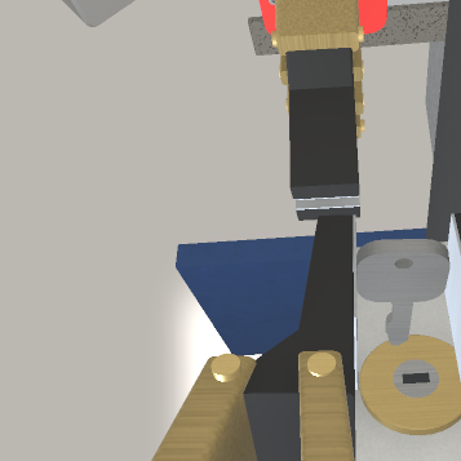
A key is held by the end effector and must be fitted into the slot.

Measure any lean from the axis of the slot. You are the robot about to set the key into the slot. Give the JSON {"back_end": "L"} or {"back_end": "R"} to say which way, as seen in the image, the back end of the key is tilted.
{"back_end": "R"}
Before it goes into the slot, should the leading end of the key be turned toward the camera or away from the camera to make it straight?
toward
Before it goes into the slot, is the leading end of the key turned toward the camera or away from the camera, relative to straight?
away
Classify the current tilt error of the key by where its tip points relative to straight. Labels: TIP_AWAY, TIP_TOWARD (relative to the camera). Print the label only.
TIP_AWAY
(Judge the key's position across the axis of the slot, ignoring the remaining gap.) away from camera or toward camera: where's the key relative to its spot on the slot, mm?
away from camera, 6 mm
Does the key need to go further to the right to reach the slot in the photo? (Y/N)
Y
